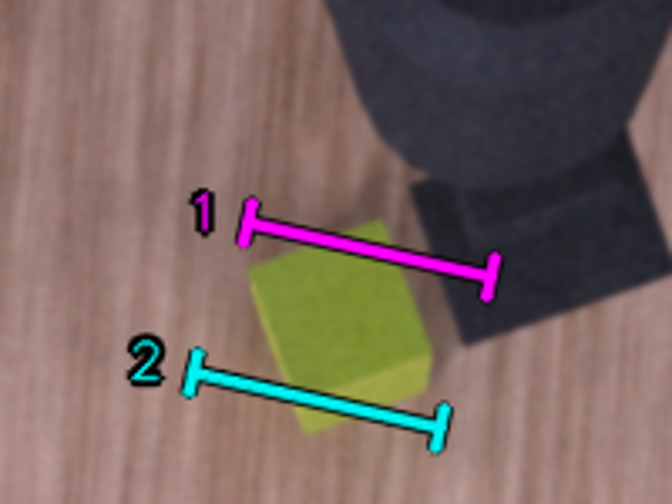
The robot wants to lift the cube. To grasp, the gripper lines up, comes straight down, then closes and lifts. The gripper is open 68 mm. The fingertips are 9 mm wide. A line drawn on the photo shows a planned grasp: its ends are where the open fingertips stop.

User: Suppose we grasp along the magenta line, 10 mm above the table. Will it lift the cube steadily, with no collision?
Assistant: No
